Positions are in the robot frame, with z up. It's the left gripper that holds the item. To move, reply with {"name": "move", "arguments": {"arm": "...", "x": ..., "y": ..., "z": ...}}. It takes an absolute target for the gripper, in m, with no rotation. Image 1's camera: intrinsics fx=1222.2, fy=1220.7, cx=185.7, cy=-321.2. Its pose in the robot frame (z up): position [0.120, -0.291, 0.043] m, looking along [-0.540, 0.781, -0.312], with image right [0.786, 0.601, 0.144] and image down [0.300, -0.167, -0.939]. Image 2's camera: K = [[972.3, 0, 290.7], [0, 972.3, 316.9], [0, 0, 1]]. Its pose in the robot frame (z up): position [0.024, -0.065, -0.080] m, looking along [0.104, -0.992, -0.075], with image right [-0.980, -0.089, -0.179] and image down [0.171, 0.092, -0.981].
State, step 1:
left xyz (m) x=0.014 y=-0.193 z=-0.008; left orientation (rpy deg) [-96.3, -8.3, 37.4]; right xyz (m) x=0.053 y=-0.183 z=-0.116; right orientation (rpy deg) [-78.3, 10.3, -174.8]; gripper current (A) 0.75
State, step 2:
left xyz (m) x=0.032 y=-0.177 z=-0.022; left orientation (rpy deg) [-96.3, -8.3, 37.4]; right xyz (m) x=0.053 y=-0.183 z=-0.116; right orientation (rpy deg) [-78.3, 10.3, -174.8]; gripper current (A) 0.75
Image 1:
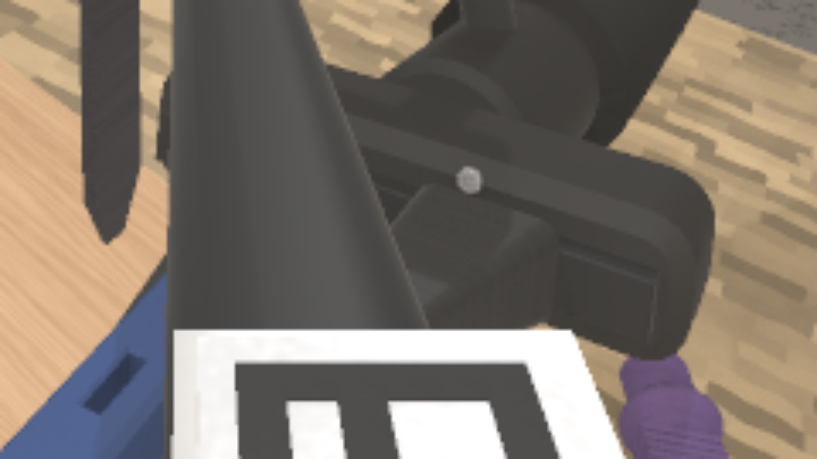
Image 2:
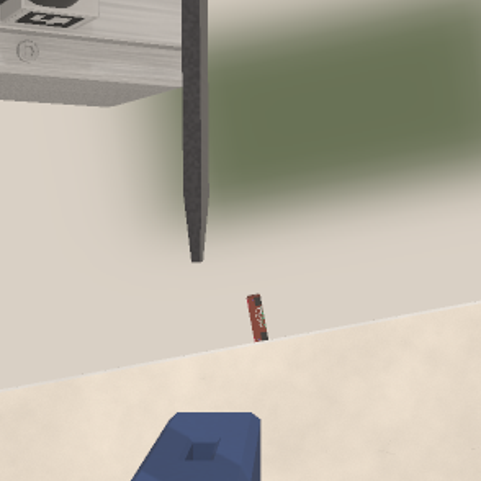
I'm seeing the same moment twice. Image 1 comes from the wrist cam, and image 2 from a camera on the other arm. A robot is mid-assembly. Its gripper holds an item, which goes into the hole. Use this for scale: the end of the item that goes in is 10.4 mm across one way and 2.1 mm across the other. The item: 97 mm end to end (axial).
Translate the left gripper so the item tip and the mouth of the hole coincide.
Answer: {"name": "move", "arguments": {"arm": "left", "x": 0.036, "y": -0.177, "z": -0.044}}
